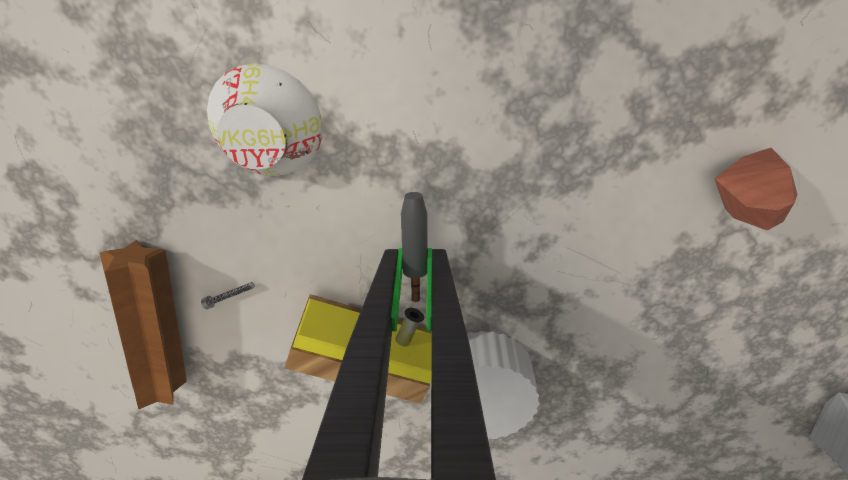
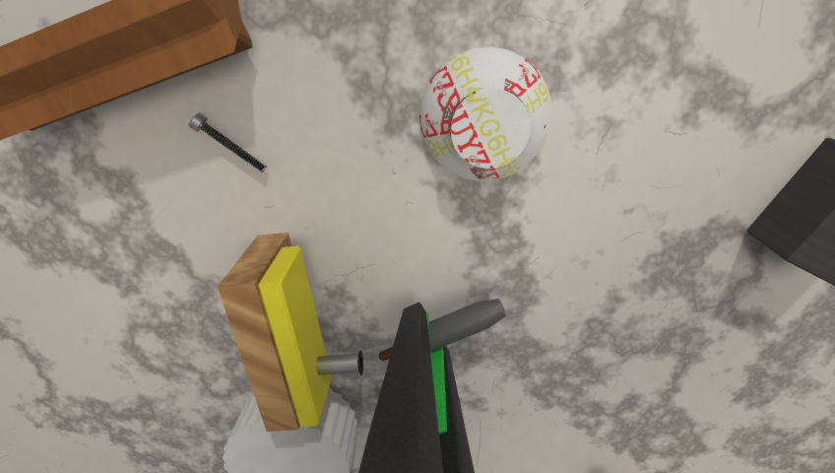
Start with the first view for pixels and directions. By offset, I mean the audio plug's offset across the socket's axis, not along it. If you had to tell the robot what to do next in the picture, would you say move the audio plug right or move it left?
I'd say move it right.
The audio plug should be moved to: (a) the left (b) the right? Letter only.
b
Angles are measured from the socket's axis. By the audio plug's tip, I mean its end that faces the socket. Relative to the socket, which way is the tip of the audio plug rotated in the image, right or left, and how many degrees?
Right, 20.4 degrees
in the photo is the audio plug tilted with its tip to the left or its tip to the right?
right
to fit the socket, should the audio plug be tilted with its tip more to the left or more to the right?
left
